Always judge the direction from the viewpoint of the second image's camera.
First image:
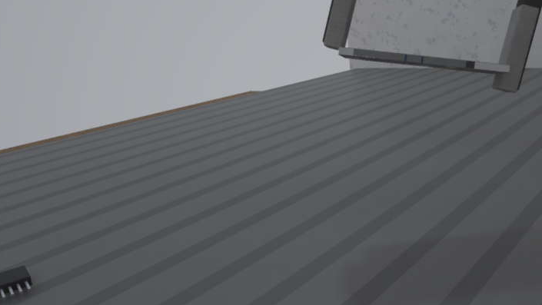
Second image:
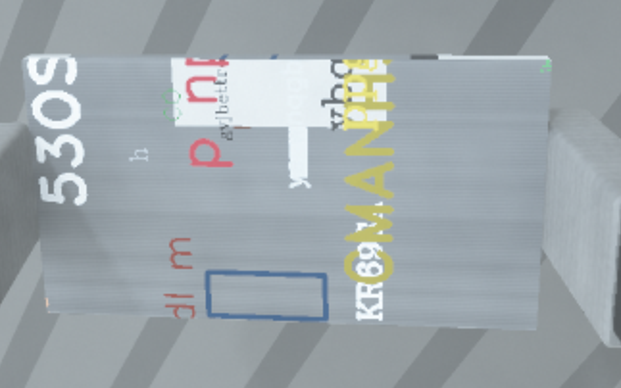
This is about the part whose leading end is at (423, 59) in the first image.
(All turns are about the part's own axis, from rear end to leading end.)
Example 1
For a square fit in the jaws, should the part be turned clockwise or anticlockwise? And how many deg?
Anticlockwise, 8°
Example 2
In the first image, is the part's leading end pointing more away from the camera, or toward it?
Toward
